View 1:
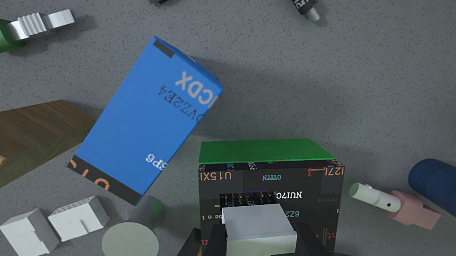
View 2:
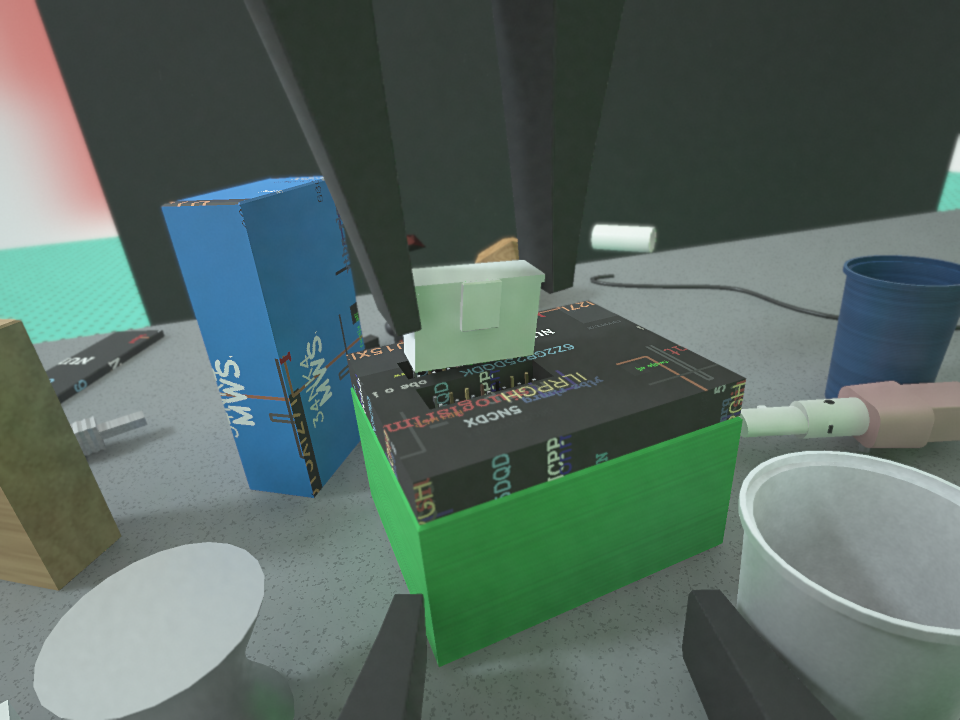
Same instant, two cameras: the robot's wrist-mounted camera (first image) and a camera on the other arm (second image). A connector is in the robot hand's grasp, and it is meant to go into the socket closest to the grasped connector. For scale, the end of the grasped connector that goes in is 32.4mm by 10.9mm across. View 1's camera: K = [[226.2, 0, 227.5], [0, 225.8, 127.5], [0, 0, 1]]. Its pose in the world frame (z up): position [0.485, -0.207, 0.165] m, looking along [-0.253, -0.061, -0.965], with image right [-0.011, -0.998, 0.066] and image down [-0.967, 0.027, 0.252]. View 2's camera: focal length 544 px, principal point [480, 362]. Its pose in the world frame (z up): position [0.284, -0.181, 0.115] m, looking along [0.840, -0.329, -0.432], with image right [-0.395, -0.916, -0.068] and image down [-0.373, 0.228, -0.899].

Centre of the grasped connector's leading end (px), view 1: [250, 213]
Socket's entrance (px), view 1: [248, 201]
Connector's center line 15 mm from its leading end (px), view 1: [257, 233]
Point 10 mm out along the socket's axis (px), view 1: [251, 212]
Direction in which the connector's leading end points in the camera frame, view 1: [-0.15, -0.35, 0.93]
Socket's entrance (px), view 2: [459, 357]
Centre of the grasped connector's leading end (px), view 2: [469, 354]
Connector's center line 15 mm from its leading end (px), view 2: [471, 302]
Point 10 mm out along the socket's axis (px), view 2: [456, 323]
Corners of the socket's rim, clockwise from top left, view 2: [396, 363], [504, 337], [521, 351], [408, 379]
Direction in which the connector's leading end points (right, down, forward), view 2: [-0.05, 0.87, 0.49]
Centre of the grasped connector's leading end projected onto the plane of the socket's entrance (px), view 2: [469, 364]
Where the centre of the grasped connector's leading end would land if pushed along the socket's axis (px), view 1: [249, 210]
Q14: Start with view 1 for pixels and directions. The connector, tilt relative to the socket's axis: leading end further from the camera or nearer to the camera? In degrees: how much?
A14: 7° nearer
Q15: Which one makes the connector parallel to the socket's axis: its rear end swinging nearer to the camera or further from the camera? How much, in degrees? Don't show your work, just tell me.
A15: 7° nearer
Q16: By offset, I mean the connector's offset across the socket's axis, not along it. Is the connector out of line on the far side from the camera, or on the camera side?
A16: On the far side from the camera, 6 mm.
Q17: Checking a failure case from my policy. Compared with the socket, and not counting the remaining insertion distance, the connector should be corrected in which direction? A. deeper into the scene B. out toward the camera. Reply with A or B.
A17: B
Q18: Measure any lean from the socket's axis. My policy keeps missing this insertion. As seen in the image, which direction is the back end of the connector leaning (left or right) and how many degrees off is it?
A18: Right, 3 degrees
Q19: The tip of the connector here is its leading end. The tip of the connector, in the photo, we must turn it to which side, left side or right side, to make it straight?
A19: right
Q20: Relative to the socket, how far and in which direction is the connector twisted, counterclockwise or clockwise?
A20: It's twisted 2° clockwise.
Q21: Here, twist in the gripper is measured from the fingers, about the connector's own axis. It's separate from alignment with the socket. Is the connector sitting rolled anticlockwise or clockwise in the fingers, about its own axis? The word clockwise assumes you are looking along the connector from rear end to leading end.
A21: Clockwise
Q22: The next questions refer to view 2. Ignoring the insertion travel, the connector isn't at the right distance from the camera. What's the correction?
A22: Move it farther from the camera.
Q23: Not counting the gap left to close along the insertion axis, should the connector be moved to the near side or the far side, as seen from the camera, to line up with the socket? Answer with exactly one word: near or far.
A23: far
